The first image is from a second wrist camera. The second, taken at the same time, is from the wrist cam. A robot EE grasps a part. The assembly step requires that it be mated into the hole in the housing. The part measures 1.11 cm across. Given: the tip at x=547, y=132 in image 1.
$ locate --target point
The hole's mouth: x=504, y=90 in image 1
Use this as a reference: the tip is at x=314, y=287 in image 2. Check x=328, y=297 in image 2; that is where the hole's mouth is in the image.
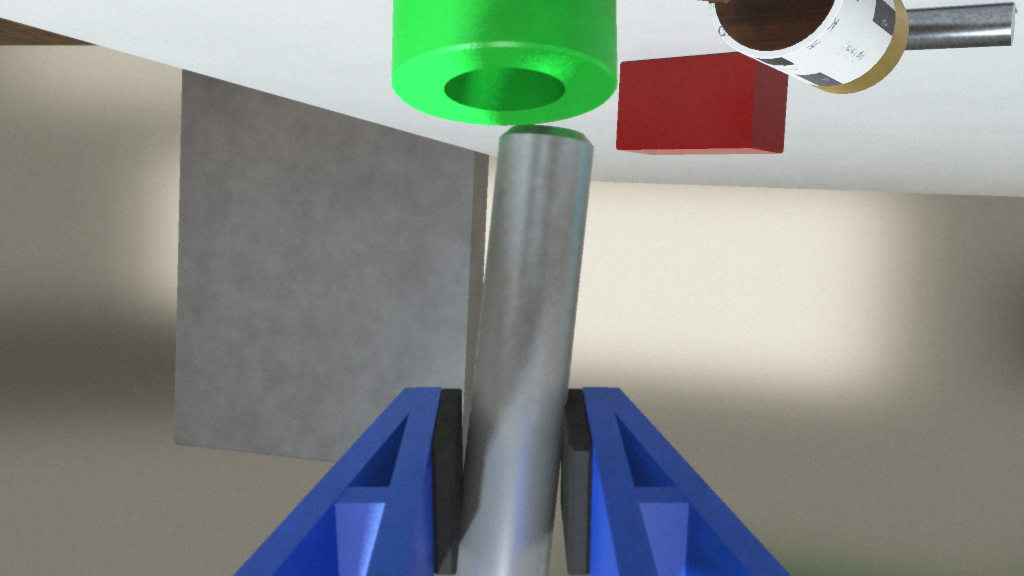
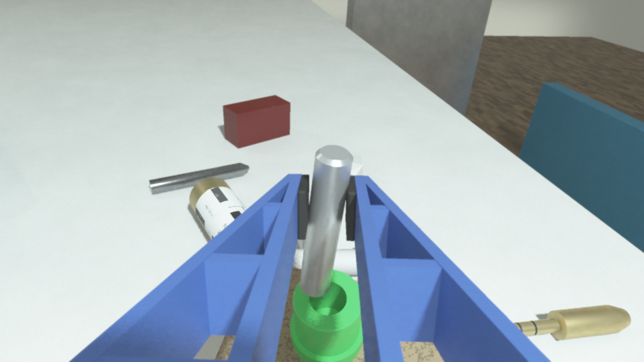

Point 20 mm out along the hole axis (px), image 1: x=504, y=260
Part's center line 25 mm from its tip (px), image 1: x=525, y=345
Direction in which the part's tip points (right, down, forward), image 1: [0.11, -0.99, 0.01]
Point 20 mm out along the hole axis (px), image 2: x=328, y=266
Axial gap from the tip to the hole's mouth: 4.5 mm
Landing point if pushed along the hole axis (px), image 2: x=314, y=293
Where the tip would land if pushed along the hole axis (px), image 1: x=547, y=95

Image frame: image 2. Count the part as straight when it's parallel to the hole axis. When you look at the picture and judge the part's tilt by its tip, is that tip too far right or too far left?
The tip is too far left.

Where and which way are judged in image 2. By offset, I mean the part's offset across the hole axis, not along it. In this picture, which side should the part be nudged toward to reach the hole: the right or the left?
It should be nudged toward the right.

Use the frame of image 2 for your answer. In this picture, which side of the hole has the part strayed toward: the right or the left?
It has strayed toward the left.

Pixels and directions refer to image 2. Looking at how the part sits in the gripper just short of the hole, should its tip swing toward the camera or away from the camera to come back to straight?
Its tip should swing 8.6° away from the camera.

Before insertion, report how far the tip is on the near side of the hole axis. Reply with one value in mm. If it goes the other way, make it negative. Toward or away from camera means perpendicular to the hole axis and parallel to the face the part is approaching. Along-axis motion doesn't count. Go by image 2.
-1.7
